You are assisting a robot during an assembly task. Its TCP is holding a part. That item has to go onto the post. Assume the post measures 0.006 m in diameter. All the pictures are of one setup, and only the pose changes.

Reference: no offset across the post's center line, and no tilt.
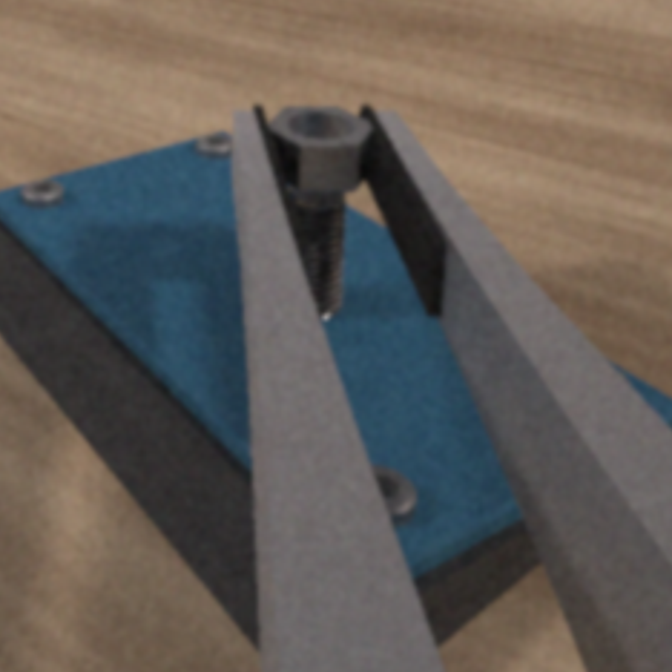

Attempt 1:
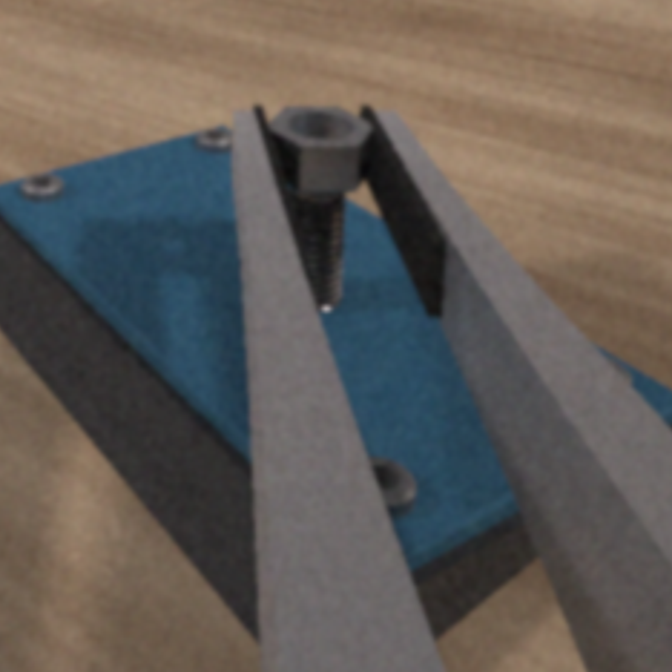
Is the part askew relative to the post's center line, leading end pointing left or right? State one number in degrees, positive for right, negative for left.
0
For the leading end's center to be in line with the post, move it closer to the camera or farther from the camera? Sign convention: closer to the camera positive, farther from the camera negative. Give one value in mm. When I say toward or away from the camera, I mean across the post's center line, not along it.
0.0
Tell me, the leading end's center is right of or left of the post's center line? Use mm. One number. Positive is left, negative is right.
0.0
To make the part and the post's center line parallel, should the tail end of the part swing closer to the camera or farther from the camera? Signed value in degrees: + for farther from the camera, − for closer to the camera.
0
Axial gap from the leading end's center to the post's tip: 1.3 mm

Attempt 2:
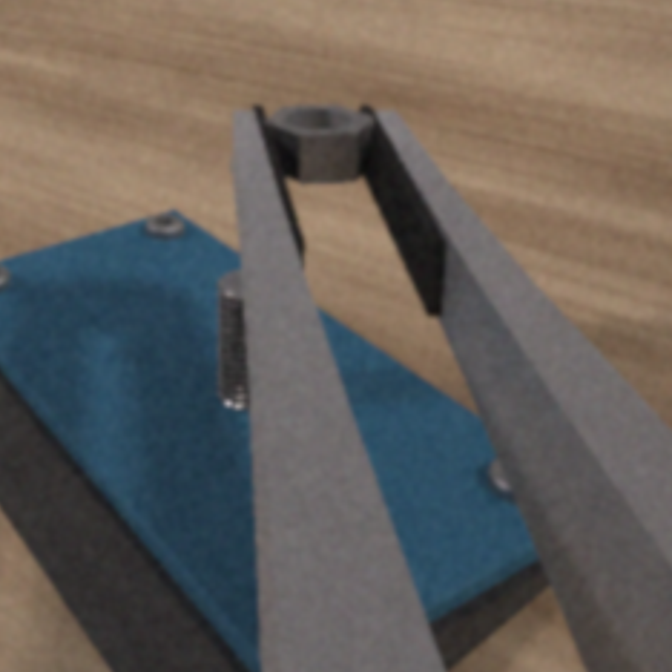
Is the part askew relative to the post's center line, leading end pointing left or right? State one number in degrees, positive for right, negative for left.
2
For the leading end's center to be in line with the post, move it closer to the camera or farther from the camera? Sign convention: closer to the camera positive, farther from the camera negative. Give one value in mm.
1.5
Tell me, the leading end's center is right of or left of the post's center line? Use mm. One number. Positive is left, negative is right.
-7.3
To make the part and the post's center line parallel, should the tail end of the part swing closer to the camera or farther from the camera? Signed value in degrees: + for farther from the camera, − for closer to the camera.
-3
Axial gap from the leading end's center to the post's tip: 12.6 mm

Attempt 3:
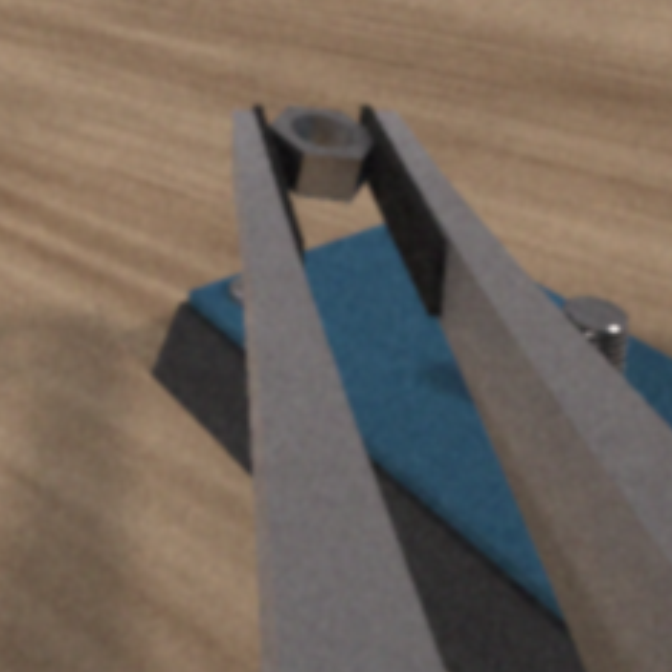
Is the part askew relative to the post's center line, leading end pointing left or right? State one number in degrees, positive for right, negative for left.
-9
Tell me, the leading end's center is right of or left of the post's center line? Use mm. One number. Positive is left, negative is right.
27.2
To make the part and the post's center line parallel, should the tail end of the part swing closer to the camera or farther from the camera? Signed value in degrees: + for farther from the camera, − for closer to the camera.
3
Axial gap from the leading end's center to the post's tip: 10.5 mm

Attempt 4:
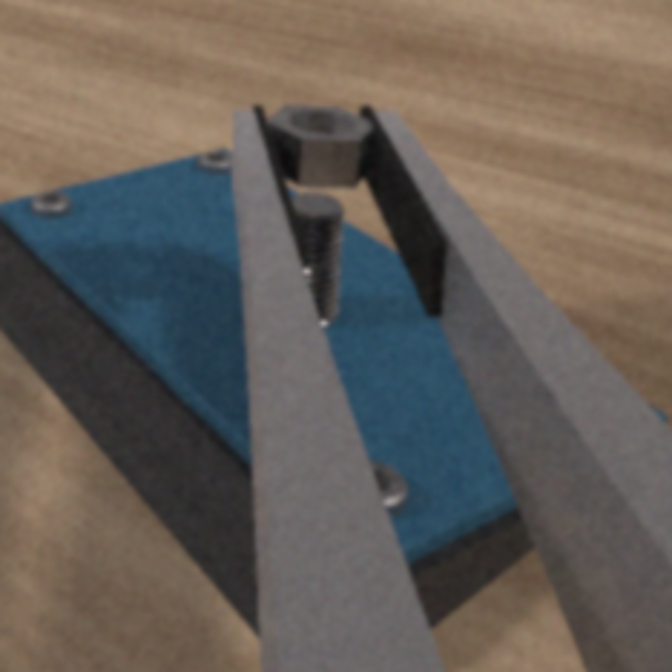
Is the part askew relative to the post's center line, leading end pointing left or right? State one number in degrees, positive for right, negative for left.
-1
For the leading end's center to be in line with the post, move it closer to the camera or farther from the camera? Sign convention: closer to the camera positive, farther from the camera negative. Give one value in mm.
-5.3
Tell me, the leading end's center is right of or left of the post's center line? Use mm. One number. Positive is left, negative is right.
0.1
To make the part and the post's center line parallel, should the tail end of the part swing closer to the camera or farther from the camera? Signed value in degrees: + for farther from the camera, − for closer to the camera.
-2
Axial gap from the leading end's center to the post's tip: 6.4 mm

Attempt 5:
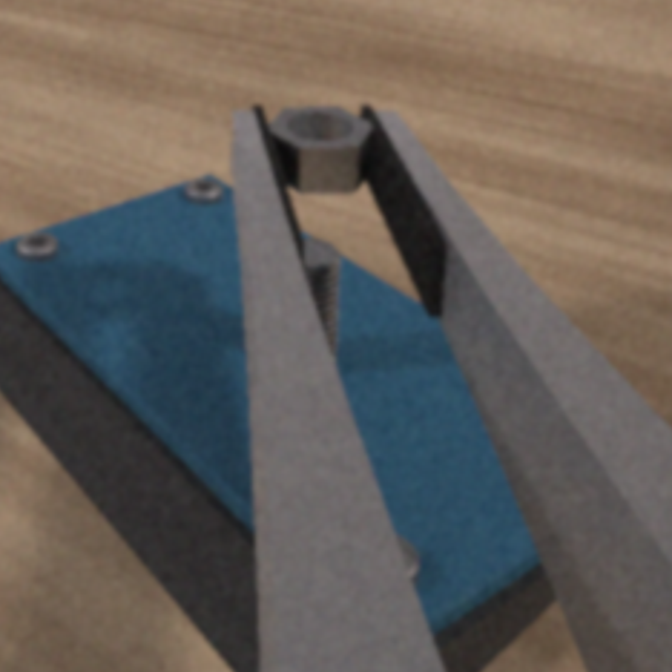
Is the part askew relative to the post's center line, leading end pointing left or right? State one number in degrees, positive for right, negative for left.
1
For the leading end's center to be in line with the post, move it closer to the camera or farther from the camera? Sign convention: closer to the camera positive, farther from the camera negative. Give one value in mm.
-1.1
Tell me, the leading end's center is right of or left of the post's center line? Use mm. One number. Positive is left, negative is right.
-0.4
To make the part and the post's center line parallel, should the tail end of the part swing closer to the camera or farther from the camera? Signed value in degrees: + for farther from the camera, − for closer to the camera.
1
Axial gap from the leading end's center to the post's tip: 9.7 mm

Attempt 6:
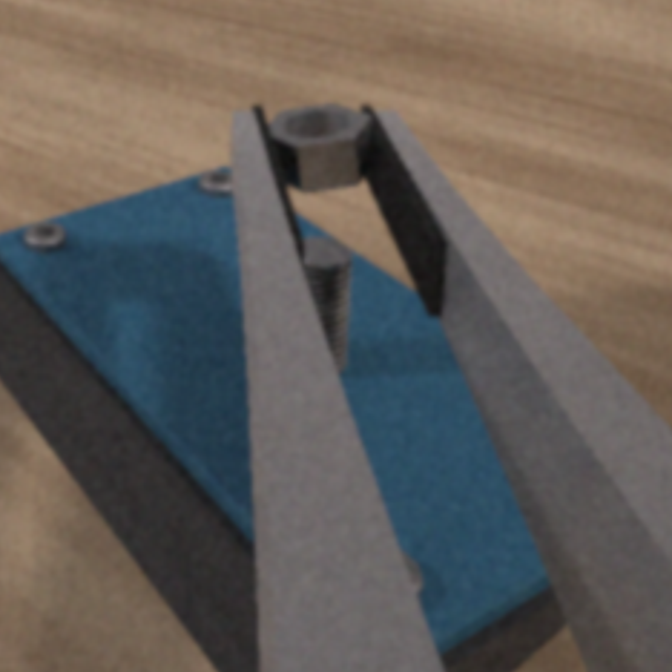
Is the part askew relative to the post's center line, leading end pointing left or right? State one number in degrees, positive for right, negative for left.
9
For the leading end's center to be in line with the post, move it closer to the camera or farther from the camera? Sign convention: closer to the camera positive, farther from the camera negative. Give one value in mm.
2.4
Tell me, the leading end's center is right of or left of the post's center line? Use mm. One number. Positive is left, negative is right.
0.4
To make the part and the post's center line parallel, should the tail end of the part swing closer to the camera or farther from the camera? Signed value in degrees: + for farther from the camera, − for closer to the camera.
-1
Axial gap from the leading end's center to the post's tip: 7.7 mm

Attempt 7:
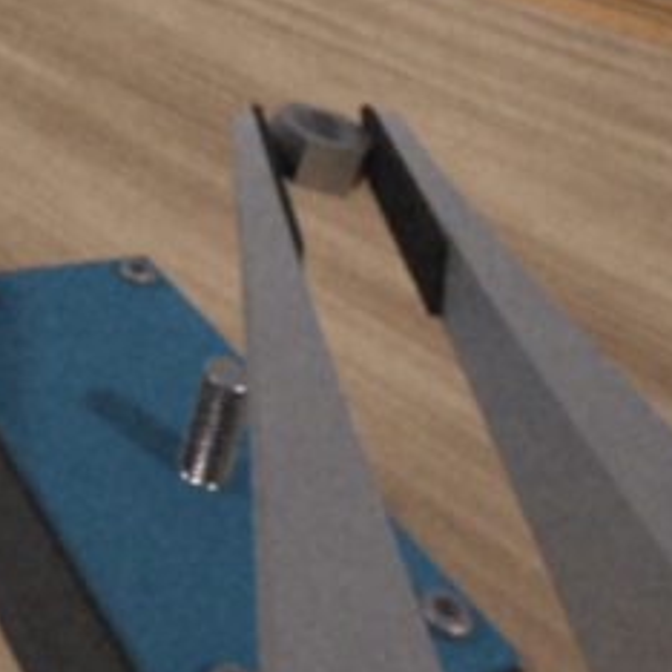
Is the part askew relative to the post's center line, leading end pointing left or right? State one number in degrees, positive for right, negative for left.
-1
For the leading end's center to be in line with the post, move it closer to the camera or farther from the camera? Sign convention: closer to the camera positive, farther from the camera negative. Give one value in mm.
-1.3
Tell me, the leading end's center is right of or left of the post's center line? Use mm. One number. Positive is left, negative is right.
-2.0
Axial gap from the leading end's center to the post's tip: 25.9 mm
